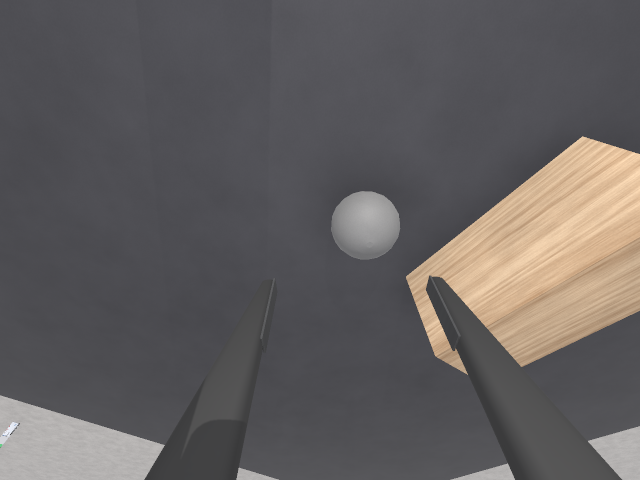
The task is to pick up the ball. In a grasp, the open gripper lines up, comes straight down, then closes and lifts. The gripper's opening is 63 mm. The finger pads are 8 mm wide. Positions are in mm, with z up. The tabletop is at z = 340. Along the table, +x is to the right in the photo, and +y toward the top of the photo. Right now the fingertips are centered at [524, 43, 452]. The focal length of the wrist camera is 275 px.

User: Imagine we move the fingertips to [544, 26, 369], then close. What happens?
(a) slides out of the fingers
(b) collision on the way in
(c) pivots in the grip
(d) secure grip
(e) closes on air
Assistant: d

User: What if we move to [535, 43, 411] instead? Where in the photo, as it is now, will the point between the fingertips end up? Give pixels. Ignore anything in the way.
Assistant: [366, 232]

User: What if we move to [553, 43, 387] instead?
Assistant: [389, 211]

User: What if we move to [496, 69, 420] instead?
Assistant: [289, 194]

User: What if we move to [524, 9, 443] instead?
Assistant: [345, 321]
